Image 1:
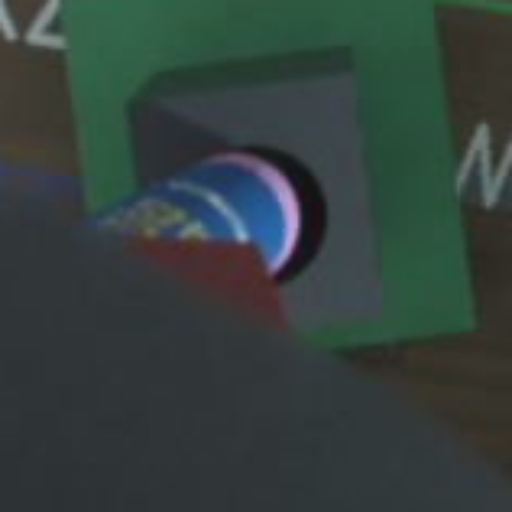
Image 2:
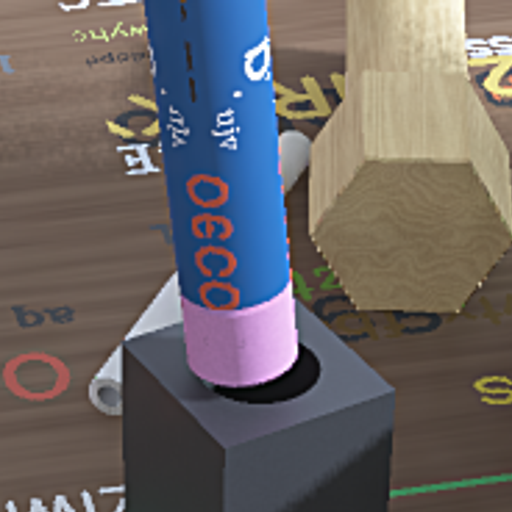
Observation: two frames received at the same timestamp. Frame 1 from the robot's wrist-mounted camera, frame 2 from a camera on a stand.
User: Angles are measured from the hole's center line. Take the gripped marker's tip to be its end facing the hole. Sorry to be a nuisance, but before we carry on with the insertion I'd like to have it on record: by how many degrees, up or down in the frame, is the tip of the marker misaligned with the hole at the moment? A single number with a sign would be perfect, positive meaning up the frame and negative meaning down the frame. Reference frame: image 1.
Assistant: -3.6°

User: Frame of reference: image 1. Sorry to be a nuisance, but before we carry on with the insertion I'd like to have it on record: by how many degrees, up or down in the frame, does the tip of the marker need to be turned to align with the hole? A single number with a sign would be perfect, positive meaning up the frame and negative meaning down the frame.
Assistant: +3.6°

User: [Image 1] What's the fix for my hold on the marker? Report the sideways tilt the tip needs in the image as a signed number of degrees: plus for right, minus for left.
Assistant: -4.8°

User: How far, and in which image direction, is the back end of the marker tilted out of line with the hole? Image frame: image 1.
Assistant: 4.8° to the left

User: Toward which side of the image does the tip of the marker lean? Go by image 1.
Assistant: Right

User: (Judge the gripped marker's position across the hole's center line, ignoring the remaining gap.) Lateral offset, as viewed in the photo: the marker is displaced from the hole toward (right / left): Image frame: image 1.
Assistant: Left
